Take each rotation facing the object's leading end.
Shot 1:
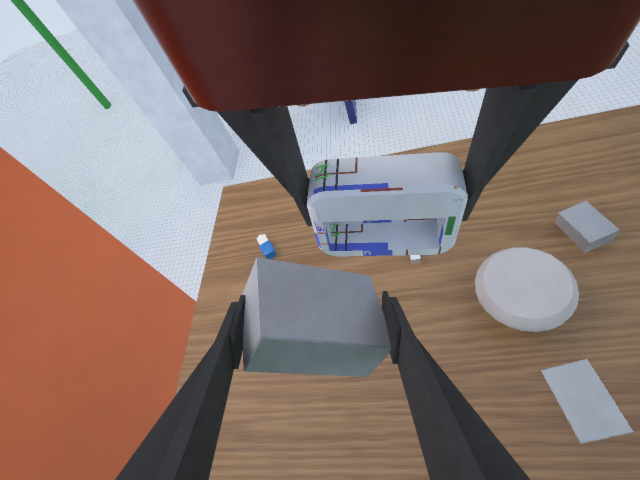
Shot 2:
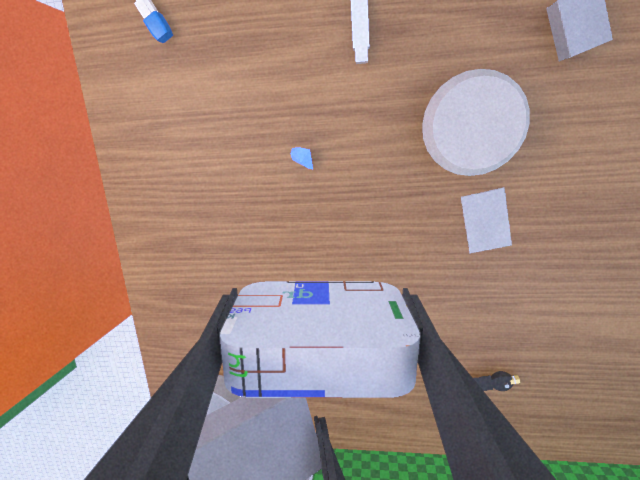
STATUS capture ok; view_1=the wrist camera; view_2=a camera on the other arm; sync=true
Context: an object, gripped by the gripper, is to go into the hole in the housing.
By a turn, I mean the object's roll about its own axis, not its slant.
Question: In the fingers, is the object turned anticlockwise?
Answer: yes
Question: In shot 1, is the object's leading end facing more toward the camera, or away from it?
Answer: away
